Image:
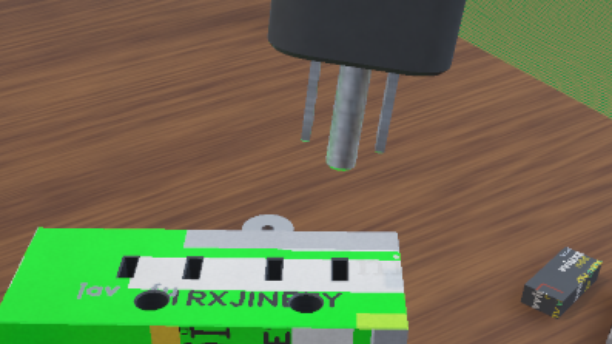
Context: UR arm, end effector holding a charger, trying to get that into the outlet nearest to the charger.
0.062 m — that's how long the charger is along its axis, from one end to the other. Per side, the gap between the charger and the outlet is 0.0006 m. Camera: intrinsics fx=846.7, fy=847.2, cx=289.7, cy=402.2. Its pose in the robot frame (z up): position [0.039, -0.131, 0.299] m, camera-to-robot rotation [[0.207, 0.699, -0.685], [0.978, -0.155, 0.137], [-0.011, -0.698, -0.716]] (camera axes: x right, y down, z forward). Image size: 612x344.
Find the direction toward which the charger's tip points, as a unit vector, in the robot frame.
[0.11, -0.16, -0.98]
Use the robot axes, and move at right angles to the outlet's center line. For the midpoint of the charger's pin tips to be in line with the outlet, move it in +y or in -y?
-y
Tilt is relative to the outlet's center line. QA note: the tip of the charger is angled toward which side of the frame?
Left
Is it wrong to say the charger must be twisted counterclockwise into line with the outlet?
No
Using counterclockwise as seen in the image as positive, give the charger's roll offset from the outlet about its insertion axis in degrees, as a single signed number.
-4
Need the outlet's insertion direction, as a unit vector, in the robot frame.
[0.06, -0.02, -1.00]
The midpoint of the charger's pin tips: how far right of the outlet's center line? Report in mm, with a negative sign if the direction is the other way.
5.6
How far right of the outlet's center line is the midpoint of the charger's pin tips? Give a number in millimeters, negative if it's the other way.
5.6
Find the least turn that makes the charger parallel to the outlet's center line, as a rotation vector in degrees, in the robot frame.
[8, 3, 0]
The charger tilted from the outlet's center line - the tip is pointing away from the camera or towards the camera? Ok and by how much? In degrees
5 deg towards
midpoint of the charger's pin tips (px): (341, 152)
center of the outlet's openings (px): (306, 284)
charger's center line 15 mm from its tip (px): (356, 59)
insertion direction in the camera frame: [0.01, 0.74, 0.67]
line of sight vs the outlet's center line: 56 deg
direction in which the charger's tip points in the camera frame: [-0.12, 0.78, 0.61]
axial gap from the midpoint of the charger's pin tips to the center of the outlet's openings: 27.0 mm
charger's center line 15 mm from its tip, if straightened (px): (345, 61)
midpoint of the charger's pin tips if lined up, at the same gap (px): (307, 149)
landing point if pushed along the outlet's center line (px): (336, 287)
